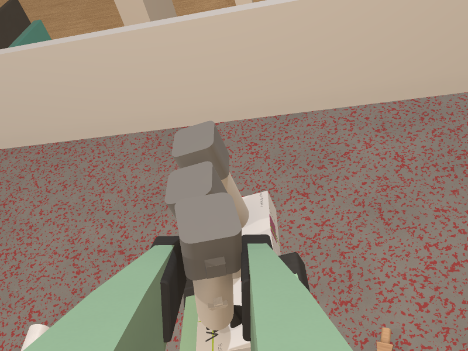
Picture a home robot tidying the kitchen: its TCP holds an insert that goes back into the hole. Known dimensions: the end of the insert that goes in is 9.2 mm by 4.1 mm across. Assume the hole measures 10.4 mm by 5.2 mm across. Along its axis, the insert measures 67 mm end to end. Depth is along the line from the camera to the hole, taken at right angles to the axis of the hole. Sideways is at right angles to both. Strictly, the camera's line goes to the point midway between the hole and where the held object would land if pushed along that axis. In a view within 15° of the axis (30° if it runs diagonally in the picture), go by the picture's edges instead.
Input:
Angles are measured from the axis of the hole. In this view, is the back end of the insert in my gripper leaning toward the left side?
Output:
No
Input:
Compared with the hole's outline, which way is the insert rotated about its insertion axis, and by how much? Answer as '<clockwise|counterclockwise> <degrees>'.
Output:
counterclockwise 12
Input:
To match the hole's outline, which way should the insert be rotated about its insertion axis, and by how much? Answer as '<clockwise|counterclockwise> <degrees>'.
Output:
clockwise 12
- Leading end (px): (216,323)
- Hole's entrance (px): (236,315)
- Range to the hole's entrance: 19.8 cm
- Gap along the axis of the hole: 1.6 mm
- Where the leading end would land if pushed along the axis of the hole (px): (217,325)
